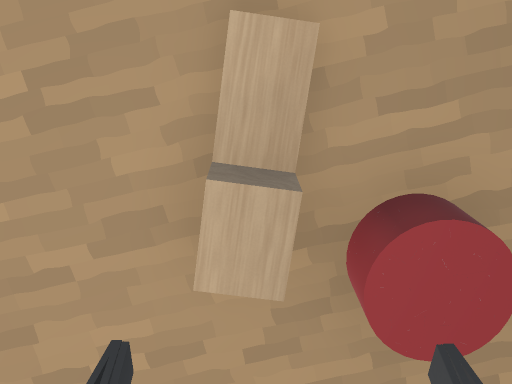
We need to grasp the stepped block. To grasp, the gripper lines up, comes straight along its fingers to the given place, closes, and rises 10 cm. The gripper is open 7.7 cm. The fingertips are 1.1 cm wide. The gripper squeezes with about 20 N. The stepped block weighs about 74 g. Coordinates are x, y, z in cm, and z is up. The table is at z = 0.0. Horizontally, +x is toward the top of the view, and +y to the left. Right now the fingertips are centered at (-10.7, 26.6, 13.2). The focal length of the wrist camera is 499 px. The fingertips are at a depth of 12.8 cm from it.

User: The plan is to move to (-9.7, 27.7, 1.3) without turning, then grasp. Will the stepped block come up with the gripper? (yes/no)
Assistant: yes
